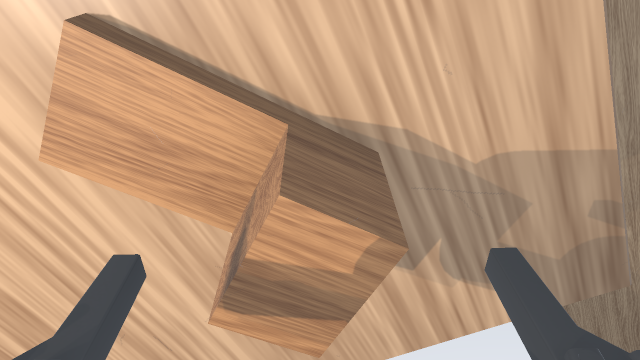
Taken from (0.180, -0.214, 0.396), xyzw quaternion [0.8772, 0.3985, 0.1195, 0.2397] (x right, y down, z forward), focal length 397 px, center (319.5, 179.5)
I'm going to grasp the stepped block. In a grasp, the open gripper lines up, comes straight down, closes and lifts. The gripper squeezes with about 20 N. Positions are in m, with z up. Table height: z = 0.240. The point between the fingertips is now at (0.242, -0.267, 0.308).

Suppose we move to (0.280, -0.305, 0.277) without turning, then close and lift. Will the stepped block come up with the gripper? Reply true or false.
false

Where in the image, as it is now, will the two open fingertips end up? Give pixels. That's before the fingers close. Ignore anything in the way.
(187, 308) and (423, 303)

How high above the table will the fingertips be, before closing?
0.037 m
